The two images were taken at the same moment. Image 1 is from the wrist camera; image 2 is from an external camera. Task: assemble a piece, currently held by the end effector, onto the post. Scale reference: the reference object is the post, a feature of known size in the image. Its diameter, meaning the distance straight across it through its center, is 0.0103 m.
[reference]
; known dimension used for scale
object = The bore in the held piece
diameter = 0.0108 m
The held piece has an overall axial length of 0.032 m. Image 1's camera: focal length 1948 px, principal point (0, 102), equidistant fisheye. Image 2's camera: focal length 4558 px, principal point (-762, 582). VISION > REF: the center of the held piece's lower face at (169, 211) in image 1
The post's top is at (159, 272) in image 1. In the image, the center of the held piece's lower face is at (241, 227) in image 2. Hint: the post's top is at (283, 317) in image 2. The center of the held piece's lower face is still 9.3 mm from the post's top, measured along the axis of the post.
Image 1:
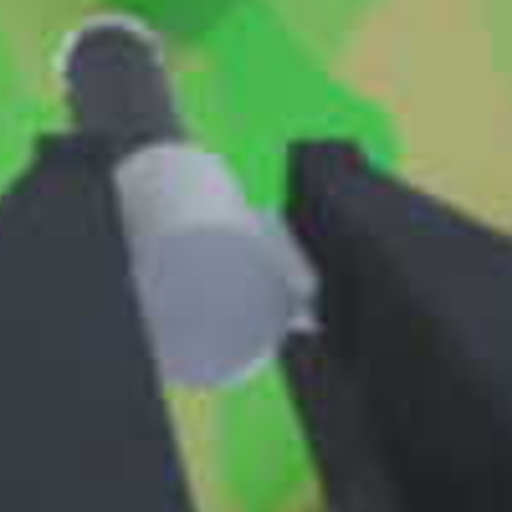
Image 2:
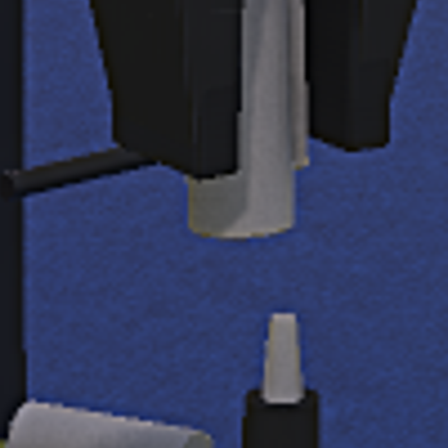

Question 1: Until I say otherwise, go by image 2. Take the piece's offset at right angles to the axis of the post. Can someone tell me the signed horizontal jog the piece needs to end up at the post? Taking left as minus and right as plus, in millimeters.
+5.3 mm

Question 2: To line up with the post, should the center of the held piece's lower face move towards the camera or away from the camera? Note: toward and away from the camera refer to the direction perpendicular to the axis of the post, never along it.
Towards

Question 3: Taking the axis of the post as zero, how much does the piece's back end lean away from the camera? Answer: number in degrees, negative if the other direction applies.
4

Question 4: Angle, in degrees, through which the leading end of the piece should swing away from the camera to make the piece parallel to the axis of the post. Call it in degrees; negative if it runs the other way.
4
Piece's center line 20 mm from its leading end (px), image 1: (190, 267)
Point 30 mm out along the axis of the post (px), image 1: (188, 392)
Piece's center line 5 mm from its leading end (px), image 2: (240, 188)
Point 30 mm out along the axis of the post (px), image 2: (287, 81)
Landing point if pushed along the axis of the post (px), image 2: (240, 299)
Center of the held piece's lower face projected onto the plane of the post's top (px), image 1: (161, 182)
